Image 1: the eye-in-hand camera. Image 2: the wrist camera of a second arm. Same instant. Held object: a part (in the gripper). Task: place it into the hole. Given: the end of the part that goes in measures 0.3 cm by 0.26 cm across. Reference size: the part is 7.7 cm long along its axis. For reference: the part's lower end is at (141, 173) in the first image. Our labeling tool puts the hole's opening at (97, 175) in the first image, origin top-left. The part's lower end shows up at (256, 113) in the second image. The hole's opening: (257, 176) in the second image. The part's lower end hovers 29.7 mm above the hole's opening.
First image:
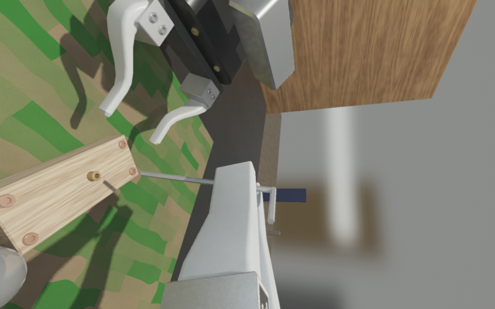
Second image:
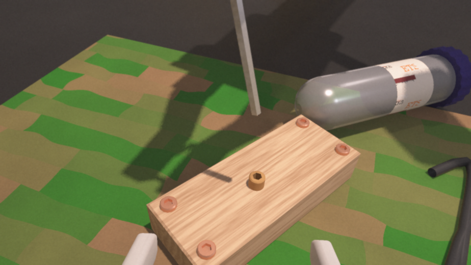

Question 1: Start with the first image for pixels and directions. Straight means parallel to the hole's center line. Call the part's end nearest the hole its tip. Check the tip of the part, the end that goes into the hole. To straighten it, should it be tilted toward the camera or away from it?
Away from it
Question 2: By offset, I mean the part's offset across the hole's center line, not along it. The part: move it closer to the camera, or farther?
Closer
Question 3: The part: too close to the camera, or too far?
Too far
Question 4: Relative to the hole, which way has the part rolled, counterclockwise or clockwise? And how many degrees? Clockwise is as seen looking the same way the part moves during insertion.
Unclear from this view: somewhere between 31 degrees clockwise and 3 degrees counterclockwise. I'd look again from closer, or from another side.
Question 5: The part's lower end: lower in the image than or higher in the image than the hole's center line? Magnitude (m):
Higher, 0.0009 m
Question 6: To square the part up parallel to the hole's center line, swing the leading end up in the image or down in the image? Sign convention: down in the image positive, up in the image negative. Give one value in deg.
8
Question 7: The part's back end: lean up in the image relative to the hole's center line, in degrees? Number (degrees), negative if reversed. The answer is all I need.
-8
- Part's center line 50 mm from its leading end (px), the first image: (227, 184)
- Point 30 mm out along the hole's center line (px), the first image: (137, 175)
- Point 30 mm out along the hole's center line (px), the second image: (266, 109)
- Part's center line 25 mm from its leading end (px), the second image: (241, 29)
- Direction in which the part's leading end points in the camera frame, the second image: [0.18, 0.79, 0.59]
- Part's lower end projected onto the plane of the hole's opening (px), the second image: (248, 179)
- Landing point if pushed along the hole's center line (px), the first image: (102, 174)
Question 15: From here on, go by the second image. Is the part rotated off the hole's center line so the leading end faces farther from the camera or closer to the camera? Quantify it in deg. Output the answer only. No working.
Closer, 3 degrees
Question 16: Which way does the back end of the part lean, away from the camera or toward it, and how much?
Away from the camera, 3 degrees.
